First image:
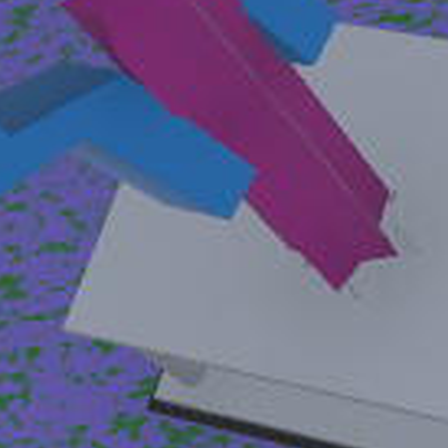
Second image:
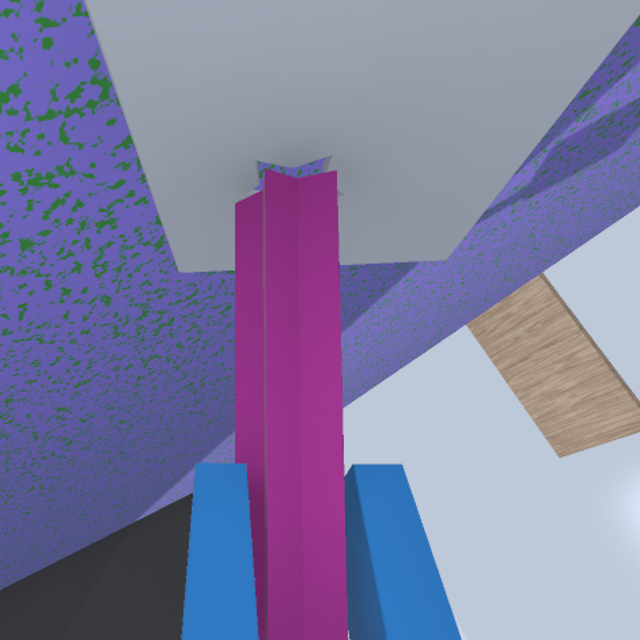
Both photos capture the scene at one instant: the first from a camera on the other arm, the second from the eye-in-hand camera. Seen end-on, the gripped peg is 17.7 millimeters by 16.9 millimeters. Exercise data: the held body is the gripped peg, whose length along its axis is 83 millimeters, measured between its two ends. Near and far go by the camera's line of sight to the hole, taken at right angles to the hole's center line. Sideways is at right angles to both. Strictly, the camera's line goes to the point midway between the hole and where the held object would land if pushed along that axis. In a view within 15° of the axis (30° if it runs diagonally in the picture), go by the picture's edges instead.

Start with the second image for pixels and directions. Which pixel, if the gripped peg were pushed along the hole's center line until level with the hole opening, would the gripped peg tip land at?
x=290, y=184
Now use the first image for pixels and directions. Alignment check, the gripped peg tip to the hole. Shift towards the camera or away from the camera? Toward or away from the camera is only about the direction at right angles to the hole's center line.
towards
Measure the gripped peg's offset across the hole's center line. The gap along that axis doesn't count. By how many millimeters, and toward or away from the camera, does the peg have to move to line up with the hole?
1.0 mm toward the camera.
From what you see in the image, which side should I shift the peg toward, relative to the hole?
The right
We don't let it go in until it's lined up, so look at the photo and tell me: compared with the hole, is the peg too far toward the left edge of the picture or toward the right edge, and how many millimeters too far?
Toward the left edge, 0.8 mm
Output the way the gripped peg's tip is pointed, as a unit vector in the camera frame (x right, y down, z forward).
[0.26, 0.43, 0.86]
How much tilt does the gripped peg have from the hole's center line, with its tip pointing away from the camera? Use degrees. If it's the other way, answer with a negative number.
2
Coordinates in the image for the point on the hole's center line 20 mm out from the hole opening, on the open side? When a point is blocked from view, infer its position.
x=312, y=189
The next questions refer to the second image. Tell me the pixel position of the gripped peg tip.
x=290, y=195
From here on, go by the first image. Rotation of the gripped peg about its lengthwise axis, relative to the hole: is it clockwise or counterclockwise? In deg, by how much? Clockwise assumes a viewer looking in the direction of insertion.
9 degrees clockwise
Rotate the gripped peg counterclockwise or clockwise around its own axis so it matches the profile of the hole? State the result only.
counterclockwise
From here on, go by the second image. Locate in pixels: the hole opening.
x=290, y=188
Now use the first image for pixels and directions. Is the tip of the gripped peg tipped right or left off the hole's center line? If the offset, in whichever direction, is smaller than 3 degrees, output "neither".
neither
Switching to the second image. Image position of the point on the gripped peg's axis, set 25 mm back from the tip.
x=292, y=342
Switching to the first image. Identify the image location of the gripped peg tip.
x=347, y=235
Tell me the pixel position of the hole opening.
x=359, y=240
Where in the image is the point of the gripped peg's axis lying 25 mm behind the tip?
x=293, y=171
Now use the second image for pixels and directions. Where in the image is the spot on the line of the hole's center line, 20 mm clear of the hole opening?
x=293, y=301
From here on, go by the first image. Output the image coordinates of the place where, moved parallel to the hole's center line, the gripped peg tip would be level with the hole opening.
x=352, y=240
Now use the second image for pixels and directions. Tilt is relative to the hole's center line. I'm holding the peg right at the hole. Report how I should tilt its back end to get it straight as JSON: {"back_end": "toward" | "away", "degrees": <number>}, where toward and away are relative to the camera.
{"back_end": "toward", "degrees": 2}
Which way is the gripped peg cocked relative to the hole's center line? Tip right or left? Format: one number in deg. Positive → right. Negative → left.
1
